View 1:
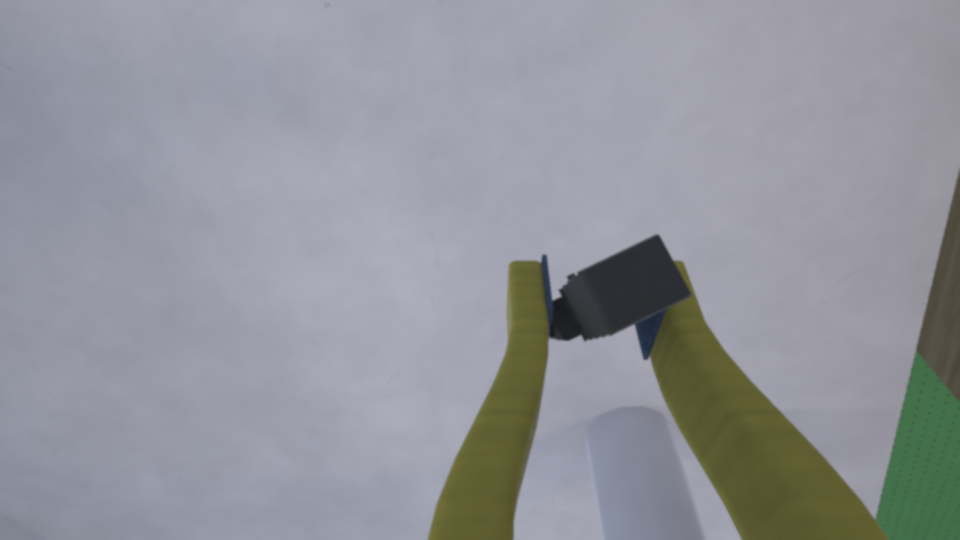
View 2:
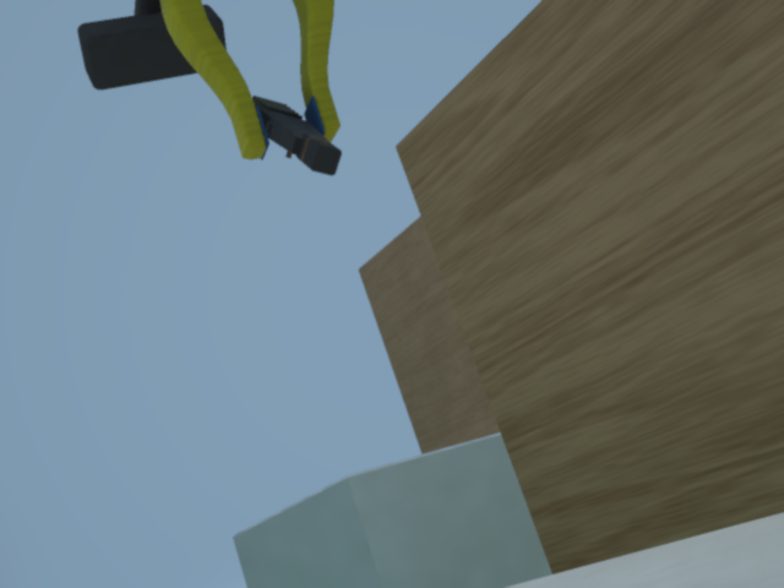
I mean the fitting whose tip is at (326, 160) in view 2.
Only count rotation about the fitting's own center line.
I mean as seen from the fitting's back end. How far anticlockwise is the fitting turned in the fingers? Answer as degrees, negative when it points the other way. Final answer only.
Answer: 26
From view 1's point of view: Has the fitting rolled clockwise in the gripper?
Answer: no
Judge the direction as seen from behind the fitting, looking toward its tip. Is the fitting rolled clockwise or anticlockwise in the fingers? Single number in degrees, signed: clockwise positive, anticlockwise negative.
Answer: -26
